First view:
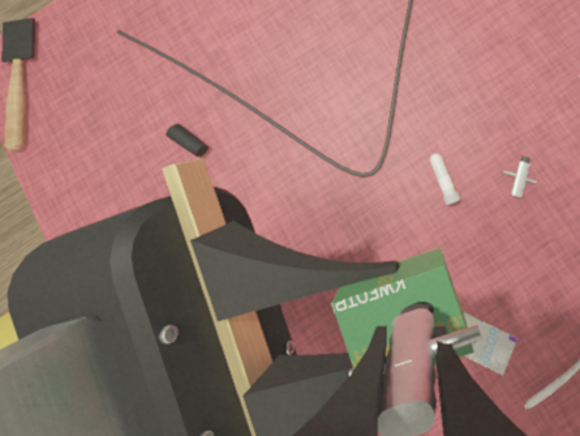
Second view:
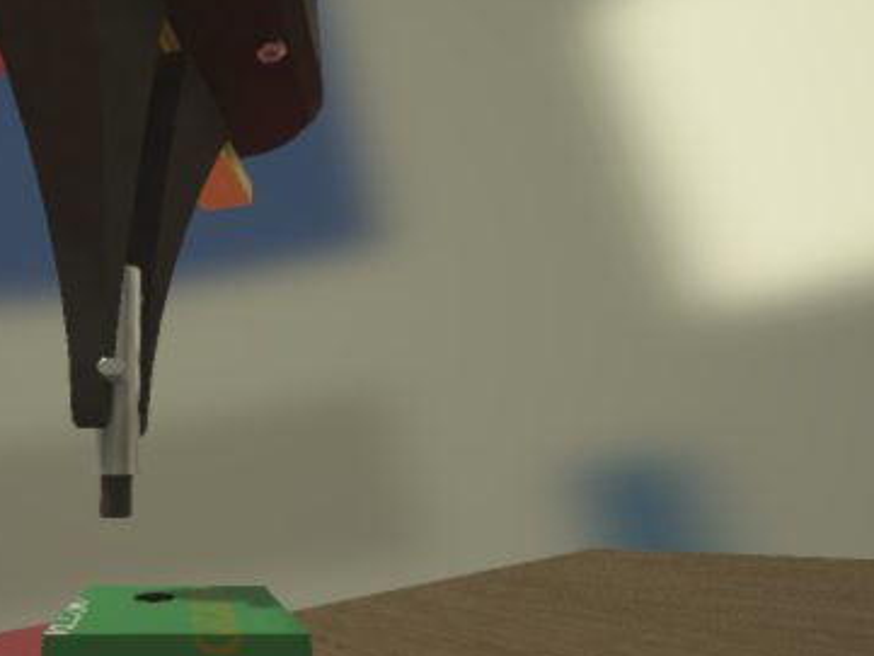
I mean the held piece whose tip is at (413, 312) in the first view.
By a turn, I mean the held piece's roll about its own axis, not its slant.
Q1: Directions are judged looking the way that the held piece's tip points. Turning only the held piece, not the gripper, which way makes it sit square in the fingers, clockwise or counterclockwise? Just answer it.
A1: clockwise
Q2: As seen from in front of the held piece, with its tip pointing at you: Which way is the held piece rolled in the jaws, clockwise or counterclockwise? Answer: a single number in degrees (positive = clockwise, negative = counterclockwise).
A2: +20
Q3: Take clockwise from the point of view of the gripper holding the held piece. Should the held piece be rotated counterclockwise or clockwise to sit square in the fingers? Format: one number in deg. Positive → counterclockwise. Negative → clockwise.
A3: -20
